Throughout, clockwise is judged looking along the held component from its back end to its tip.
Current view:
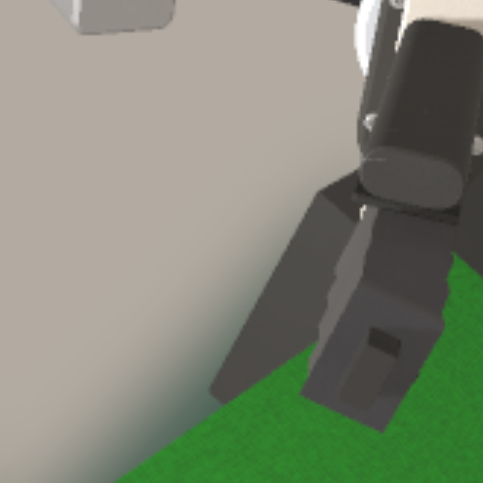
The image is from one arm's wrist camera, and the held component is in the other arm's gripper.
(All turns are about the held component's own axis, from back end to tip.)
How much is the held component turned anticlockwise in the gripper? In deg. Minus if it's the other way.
14.1
